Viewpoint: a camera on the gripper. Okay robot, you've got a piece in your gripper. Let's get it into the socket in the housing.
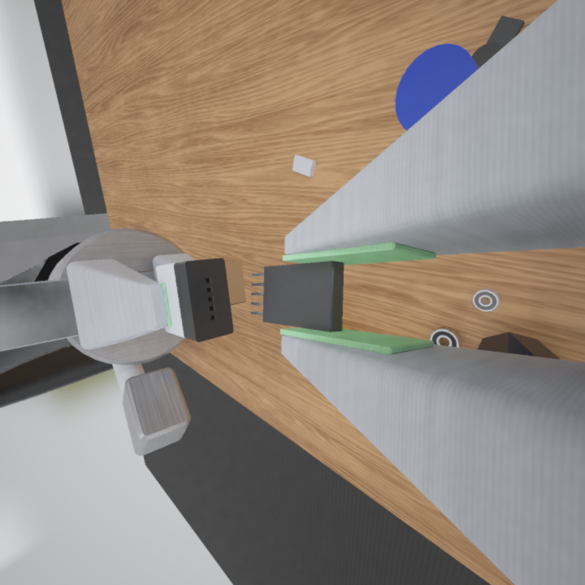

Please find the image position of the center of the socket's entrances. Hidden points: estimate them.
(210, 299)

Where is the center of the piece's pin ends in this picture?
(252, 293)

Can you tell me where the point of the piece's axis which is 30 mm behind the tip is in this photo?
(336, 296)

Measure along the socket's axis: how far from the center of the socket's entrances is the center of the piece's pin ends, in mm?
6.7 mm

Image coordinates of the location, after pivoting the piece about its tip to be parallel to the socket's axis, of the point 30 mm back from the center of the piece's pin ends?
(336, 296)

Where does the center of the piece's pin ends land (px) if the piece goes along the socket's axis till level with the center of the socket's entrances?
(239, 293)

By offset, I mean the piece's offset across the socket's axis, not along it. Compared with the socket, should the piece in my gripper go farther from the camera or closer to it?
It should go closer to the camera.

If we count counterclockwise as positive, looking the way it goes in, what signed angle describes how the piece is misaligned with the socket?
-10°

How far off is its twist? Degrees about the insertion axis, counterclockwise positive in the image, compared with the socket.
-10
